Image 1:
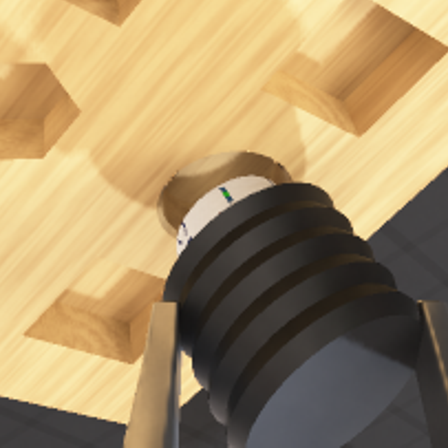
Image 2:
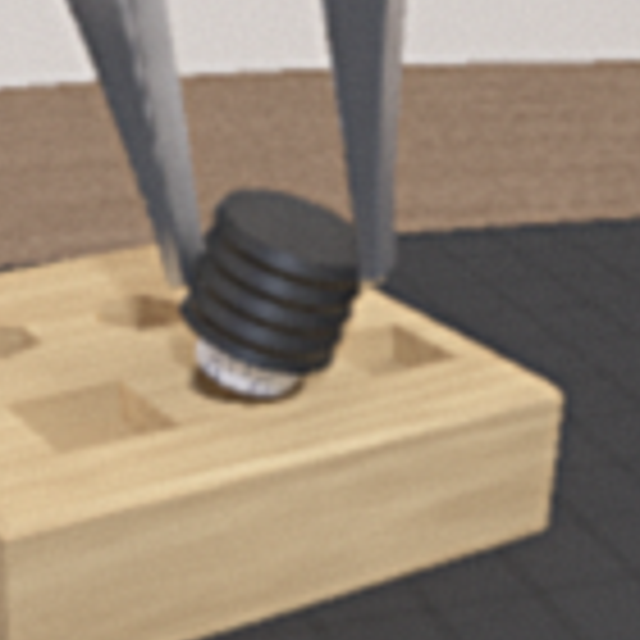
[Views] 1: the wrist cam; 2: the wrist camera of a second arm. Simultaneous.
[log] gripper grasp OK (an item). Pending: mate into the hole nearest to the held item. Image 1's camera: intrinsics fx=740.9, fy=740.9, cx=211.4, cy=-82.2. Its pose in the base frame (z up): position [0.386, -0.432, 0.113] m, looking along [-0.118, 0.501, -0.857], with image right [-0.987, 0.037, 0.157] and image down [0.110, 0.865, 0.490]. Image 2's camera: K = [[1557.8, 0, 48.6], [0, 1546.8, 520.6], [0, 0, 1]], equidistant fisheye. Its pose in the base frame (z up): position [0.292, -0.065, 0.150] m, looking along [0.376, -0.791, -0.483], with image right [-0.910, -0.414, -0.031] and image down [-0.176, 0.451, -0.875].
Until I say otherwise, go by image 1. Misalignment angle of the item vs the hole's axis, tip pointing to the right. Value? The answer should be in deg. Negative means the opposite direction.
-18
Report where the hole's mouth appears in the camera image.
[226, 201]
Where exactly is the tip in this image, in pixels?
[228, 220]
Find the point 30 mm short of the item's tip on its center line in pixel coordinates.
[333, 387]
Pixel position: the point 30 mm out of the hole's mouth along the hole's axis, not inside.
[264, 384]
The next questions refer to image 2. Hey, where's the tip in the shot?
[243, 366]
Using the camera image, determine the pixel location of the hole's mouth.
[245, 379]
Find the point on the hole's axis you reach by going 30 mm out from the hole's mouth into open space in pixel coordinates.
[249, 232]
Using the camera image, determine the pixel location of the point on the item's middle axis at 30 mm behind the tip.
[295, 231]
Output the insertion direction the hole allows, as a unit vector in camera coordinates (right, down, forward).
[0.03, 0.88, 0.48]
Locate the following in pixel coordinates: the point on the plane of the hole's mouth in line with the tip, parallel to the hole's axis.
[243, 381]
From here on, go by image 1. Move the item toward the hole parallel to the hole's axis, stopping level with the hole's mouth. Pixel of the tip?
[224, 205]
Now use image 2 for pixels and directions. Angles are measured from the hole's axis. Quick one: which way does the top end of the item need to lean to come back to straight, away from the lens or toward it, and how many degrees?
Away from the lens, 6°
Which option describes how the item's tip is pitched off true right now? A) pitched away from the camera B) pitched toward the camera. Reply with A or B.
A
